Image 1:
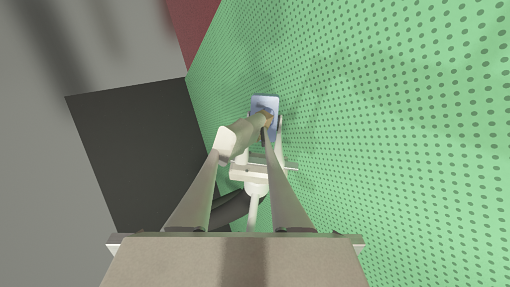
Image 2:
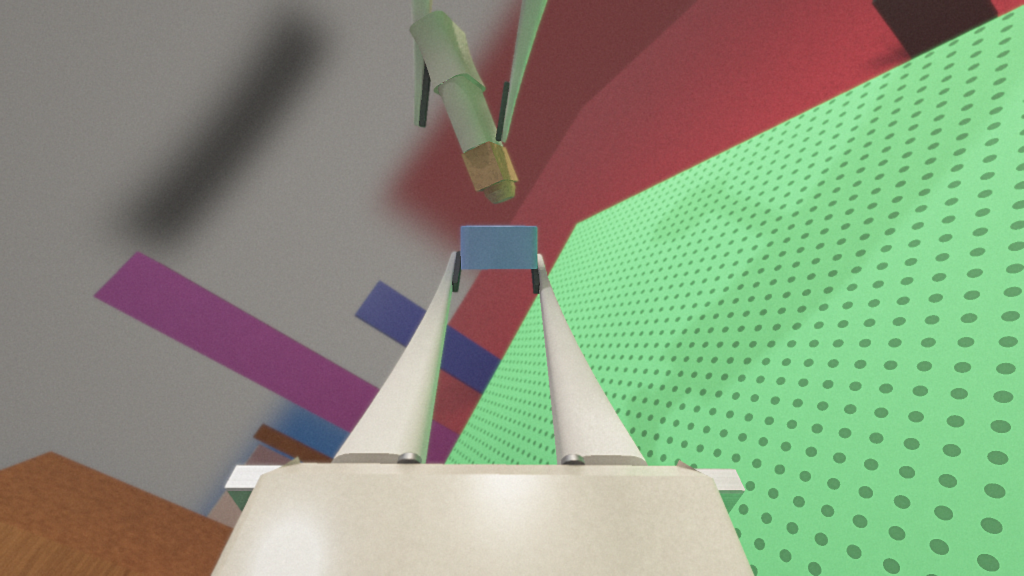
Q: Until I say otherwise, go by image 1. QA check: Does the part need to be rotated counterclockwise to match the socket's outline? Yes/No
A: Yes
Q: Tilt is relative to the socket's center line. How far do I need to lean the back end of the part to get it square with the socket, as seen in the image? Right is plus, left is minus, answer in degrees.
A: 21°
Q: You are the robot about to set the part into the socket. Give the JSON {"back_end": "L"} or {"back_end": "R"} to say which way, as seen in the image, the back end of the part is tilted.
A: {"back_end": "L"}
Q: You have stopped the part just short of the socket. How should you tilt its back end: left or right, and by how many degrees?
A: Right, 21°
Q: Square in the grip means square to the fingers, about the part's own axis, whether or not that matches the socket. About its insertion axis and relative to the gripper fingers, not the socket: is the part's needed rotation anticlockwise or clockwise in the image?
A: anticlockwise
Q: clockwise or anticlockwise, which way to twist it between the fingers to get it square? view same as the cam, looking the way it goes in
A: anticlockwise
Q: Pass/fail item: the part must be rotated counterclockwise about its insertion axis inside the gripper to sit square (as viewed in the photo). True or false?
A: True
